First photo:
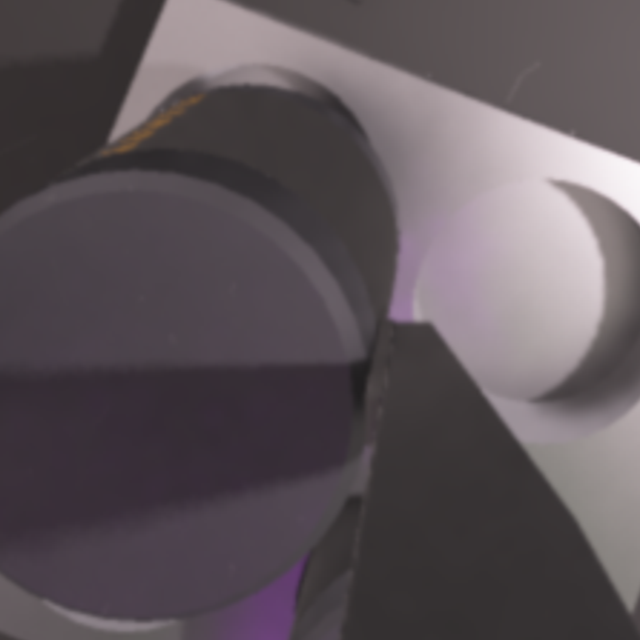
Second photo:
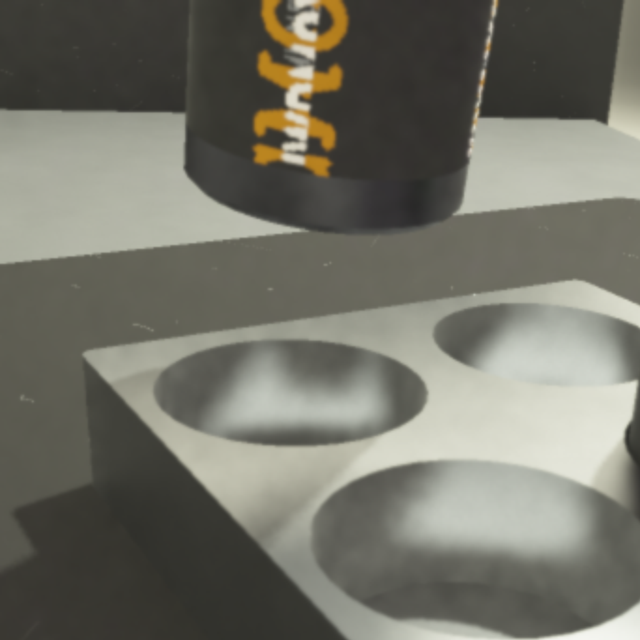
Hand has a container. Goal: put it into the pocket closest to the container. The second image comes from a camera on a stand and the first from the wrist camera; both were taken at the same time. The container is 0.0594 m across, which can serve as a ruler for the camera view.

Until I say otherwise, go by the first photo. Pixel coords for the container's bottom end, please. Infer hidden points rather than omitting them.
(251, 230)

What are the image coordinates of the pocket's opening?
(250, 193)

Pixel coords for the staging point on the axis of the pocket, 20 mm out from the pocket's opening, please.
(234, 205)

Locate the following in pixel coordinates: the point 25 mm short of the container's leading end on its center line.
(224, 271)

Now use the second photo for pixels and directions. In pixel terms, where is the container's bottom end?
(324, 188)

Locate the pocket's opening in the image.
(292, 387)

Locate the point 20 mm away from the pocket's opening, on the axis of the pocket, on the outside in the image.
(293, 303)

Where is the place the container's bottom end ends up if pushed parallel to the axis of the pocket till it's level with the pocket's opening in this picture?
(320, 378)

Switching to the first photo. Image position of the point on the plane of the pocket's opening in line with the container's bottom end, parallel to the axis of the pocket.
(284, 198)

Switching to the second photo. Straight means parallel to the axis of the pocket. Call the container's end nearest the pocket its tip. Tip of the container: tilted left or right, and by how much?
Left by 5°

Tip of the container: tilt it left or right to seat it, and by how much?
Right by 5°

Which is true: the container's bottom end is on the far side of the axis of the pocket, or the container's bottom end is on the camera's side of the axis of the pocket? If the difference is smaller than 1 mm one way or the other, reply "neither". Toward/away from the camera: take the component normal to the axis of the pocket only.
far side

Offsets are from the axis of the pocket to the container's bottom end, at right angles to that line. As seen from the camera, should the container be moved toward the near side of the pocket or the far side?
near

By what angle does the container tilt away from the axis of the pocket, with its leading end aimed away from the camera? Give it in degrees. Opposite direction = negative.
5

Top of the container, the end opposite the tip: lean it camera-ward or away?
Away

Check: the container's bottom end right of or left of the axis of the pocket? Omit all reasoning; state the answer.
right
